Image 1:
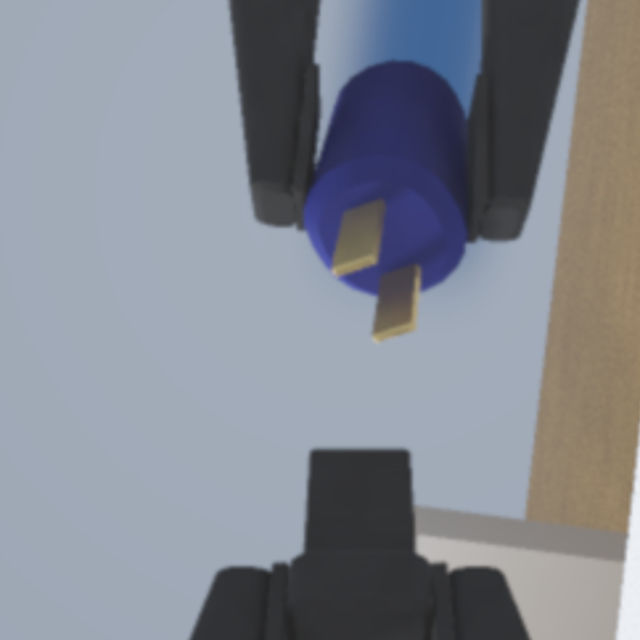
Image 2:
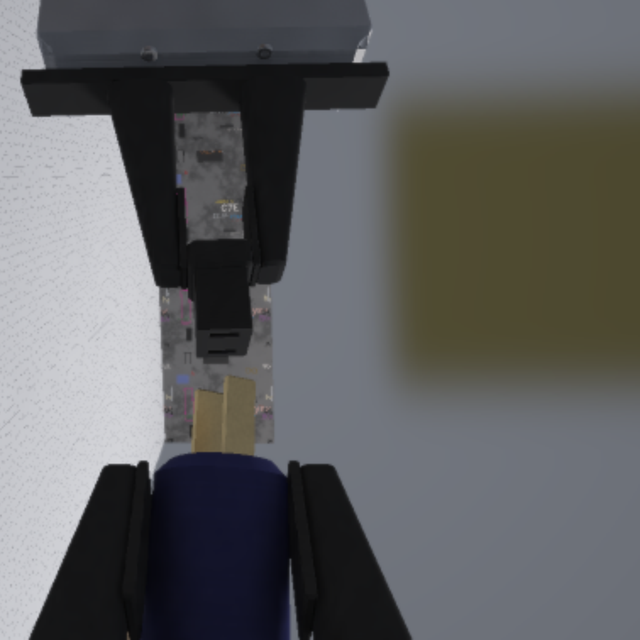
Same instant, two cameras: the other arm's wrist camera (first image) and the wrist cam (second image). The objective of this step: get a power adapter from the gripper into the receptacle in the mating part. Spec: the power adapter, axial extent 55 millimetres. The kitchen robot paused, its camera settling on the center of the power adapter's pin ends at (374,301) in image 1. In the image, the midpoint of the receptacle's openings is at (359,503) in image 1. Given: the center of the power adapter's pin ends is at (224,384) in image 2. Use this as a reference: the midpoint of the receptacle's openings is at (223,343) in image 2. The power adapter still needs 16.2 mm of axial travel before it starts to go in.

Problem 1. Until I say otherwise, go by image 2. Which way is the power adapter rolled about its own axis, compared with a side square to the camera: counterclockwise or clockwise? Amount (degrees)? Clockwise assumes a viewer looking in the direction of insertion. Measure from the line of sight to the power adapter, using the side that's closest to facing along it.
Clockwise, 29 degrees
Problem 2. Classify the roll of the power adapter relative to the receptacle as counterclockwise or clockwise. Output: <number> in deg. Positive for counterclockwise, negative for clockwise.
-26
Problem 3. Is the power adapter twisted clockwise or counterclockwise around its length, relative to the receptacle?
Clockwise
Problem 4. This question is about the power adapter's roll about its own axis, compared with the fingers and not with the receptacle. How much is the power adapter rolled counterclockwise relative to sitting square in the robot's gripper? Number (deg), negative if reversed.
-29
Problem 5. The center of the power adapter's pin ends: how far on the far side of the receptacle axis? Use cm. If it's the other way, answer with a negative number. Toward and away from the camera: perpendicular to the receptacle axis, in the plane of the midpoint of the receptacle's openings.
-2.22
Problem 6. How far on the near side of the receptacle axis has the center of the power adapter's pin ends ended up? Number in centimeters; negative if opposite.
2.22
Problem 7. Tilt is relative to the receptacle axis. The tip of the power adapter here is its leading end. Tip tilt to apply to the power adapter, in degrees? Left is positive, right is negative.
+6°
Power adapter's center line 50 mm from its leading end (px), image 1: (399,132)
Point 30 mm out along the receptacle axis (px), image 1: (359,355)
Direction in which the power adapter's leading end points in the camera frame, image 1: [-0.11, 0.52, -0.84]
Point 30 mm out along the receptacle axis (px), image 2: (231,470)
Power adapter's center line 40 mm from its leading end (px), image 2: (214,613)
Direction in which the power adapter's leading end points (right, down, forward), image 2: [0.06, -0.87, 0.49]
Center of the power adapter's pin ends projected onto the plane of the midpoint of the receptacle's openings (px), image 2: (219,311)
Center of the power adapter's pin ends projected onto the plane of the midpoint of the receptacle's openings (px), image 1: (375,383)
